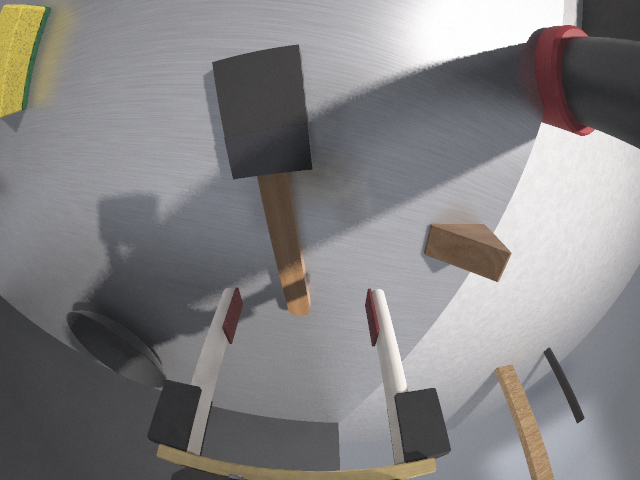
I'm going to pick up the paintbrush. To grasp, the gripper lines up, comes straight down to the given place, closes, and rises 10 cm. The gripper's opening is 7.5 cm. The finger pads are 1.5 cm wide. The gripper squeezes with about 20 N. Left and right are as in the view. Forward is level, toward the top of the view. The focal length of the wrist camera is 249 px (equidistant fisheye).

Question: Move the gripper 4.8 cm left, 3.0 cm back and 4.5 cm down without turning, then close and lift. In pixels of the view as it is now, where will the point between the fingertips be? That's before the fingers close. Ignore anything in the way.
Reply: (249, 281)

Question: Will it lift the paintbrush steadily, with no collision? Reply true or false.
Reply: false
